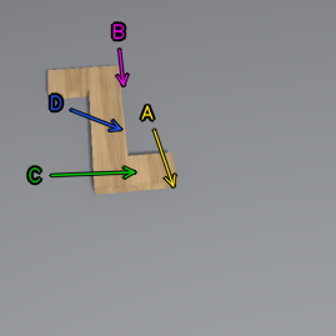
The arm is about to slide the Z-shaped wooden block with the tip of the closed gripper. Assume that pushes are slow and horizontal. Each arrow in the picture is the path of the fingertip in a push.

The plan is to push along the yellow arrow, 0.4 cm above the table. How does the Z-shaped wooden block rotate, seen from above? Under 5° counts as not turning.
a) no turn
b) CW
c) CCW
b

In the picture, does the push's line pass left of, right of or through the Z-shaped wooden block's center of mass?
Right of it

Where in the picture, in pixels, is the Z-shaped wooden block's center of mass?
(107, 124)

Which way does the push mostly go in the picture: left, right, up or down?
down
